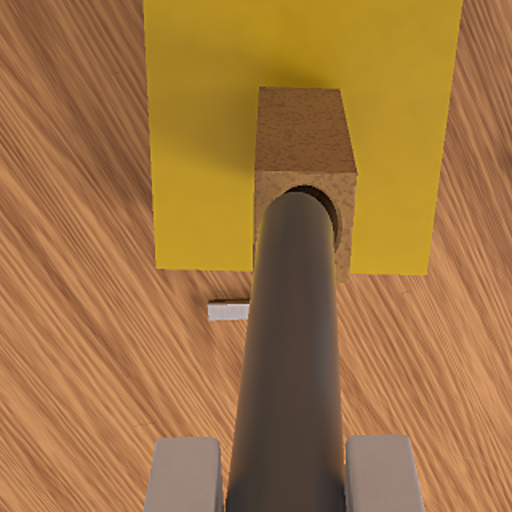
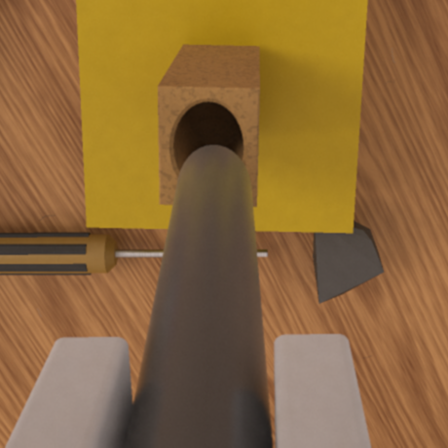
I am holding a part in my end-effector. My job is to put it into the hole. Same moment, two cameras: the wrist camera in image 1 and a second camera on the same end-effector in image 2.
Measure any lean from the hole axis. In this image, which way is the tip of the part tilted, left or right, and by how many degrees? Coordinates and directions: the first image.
Right, 2 degrees
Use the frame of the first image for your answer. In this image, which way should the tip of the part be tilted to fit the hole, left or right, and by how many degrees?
Left, 2 degrees
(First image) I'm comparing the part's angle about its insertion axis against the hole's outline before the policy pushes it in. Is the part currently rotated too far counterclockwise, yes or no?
Yes.
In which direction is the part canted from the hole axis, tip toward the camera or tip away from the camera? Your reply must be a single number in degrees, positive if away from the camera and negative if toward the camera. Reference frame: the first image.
0
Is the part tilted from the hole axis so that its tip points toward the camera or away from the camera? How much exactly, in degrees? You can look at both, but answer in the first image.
0°
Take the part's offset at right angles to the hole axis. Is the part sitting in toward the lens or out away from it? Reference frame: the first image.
in
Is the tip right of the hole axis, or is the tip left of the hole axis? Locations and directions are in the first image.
Left
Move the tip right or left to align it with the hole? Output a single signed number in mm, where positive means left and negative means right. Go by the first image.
-2
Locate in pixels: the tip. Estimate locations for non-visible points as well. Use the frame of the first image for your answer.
[295, 236]
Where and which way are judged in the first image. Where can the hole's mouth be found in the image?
[303, 229]
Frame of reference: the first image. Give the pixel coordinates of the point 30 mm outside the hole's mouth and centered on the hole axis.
[307, 294]
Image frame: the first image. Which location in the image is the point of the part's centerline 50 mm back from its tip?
[291, 369]
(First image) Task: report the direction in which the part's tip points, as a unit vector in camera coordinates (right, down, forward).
[0.03, -0.50, 0.87]
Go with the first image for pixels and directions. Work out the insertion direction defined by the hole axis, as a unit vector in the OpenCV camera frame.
[-0.01, -0.50, 0.86]
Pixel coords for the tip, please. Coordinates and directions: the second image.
[214, 191]
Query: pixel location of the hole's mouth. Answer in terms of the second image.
[208, 148]
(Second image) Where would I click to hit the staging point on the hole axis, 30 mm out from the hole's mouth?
[199, 190]
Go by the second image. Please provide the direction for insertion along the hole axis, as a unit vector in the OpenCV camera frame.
[0.01, -0.29, 0.96]
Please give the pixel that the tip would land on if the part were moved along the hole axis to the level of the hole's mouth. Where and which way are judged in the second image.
[217, 171]
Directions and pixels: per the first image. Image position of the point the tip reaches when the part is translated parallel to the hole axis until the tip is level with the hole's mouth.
[294, 208]
